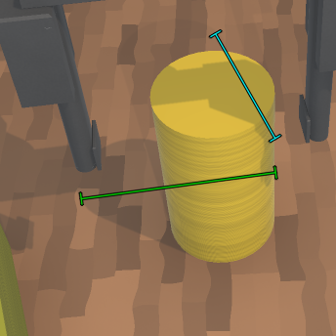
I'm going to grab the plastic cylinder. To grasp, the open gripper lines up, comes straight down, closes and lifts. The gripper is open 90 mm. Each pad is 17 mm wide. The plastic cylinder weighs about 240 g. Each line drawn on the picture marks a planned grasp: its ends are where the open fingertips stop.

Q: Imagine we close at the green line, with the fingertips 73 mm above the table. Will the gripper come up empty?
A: Yes.
